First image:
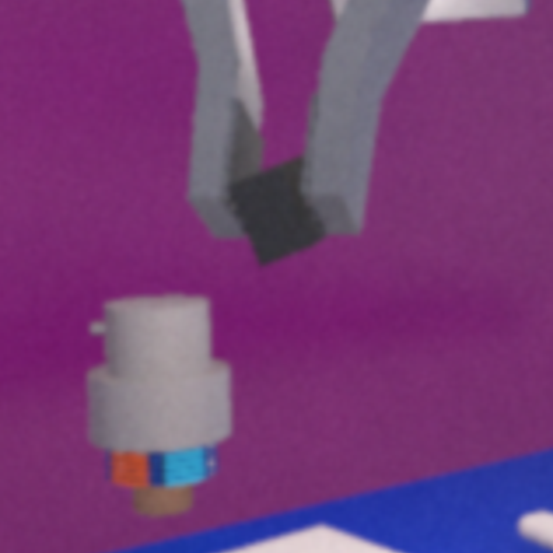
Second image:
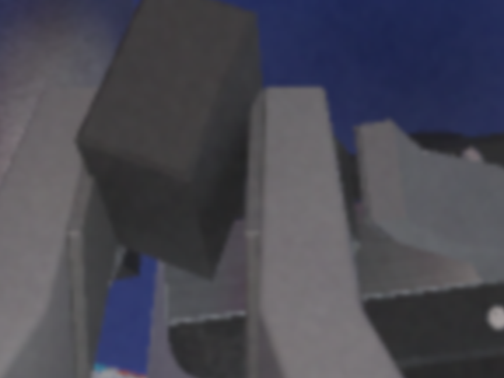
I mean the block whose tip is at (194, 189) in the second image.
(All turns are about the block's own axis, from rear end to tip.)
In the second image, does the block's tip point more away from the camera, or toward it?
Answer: Away

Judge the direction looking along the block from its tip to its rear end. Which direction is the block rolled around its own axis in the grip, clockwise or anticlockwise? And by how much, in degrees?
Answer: 19.7° anticlockwise

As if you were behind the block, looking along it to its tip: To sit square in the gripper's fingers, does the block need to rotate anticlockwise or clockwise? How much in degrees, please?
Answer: 19.7° anticlockwise

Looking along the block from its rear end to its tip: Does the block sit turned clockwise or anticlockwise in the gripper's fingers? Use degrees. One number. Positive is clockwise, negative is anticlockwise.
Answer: 19.7

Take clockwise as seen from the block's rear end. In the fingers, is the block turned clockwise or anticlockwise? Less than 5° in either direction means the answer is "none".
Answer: Clockwise
